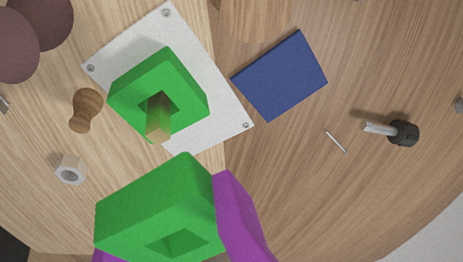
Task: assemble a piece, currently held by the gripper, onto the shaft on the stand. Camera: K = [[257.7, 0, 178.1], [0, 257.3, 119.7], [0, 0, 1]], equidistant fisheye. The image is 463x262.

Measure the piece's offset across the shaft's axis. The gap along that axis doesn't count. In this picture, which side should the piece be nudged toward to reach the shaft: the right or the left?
It should be nudged toward the left.
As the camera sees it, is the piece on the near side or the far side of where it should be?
the far side
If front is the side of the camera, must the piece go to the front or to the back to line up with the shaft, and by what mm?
To the front, 2.0 mm.
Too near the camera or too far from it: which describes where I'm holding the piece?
Too far from it.
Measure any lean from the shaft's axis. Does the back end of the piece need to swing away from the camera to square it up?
Yes
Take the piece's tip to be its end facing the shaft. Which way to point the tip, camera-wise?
Toward the camera.
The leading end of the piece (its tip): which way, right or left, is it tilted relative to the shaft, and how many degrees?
Left, 6°
